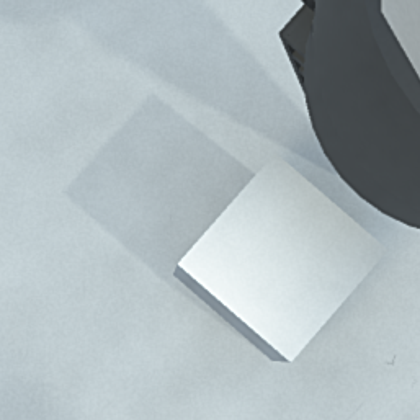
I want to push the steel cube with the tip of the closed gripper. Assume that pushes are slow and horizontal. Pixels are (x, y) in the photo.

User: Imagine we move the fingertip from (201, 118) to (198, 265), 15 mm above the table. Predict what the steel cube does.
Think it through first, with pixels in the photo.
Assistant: In the photo, it goes mostly down.
The center of mass is at (273, 263).
The push's line passes left of the center of mass.
Pushing down, left of the center of mass, turns it counterclockwise.
Answer: It slides, and turns counterclockwise by about 20° (seen from above).
